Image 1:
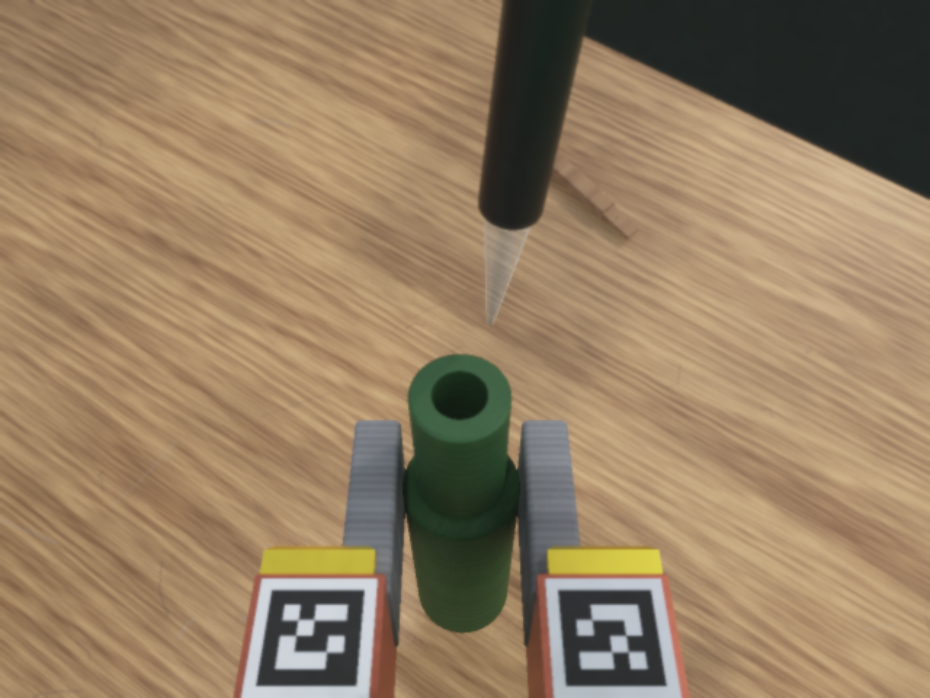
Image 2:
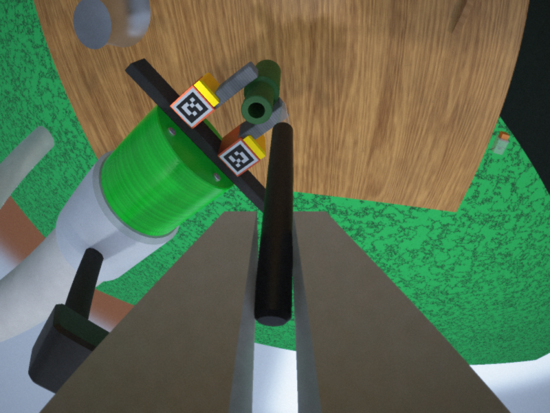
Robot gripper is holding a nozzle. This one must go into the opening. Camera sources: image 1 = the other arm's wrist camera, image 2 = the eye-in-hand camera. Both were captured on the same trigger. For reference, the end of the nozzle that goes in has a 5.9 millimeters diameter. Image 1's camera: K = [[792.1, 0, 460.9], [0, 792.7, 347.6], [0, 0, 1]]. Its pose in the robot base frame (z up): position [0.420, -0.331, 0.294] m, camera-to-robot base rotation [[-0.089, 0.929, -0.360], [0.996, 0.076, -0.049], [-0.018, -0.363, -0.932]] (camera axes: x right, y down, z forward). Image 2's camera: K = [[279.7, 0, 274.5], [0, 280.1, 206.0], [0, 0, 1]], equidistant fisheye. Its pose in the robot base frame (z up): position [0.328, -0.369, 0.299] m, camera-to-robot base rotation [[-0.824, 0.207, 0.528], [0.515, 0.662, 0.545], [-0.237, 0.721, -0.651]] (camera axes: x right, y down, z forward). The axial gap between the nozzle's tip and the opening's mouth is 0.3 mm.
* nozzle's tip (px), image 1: [490, 321]
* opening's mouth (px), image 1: [459, 395]
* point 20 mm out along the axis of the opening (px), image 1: [458, 300]
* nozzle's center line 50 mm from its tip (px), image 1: [545, 7]
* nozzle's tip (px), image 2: [284, 103]
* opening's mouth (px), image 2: [256, 110]
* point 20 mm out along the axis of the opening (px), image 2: [251, 128]
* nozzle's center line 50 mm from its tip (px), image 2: [280, 175]
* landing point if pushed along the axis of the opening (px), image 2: [284, 103]
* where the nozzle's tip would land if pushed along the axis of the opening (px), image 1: [489, 322]
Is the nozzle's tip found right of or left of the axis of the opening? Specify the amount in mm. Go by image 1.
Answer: right, 4.0 mm
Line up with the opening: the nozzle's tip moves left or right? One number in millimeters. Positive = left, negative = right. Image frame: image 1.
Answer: 4.0
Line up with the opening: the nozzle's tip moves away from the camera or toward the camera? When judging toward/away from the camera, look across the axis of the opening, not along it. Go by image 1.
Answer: toward
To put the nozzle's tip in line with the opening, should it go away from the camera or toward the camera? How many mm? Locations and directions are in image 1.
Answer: toward, 12.1 mm
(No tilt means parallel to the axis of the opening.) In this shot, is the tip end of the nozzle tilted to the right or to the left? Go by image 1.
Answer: It's tilted to the left.
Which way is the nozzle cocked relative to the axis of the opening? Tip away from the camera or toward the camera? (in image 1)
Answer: away
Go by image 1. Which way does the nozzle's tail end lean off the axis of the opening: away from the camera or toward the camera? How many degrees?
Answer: toward, 3.9°
